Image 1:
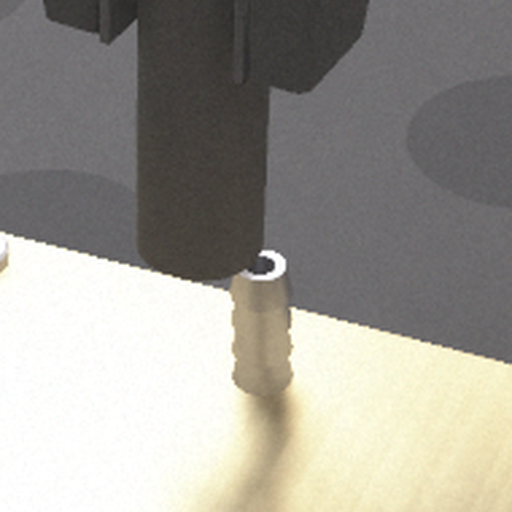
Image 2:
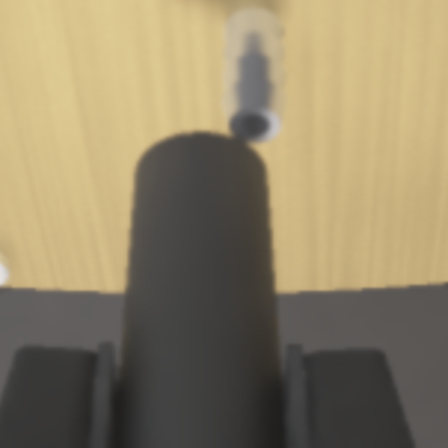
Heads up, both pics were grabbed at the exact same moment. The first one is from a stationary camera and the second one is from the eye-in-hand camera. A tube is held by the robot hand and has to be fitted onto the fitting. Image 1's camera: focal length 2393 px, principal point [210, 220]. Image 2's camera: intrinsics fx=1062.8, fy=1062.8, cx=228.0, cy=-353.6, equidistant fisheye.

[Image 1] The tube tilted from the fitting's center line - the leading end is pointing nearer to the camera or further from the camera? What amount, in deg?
nearer, 1.2°
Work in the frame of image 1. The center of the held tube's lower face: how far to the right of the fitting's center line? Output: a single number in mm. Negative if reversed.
-5.6
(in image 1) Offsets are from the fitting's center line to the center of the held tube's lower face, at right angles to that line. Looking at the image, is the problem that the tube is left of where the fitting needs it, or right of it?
It's left of it.
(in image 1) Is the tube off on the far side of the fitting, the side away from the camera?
No
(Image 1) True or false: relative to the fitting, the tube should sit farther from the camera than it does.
True
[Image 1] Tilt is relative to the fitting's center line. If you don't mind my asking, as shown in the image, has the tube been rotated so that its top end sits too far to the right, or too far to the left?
Its top end sits 2.8° too far to the right.
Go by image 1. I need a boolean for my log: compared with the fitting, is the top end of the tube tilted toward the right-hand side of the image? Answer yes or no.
yes
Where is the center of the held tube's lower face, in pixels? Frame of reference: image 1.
[199, 244]
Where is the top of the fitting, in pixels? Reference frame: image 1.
[260, 265]
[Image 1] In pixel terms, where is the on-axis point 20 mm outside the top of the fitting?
[257, 85]
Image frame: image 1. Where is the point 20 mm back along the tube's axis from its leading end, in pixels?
[204, 58]
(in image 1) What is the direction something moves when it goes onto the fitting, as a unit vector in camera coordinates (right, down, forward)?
[0.03, 0.80, 0.60]
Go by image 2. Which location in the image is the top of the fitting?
[254, 125]
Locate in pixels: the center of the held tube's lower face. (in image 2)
[201, 176]
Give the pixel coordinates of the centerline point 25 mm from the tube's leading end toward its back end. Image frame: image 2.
[200, 410]
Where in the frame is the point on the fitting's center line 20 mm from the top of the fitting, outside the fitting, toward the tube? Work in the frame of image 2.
[254, 306]
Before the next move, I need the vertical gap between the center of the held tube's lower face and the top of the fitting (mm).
3.2 mm
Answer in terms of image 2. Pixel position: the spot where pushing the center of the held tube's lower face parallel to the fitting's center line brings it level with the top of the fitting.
[202, 150]
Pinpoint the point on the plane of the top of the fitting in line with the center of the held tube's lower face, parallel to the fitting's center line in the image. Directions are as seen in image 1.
[200, 272]
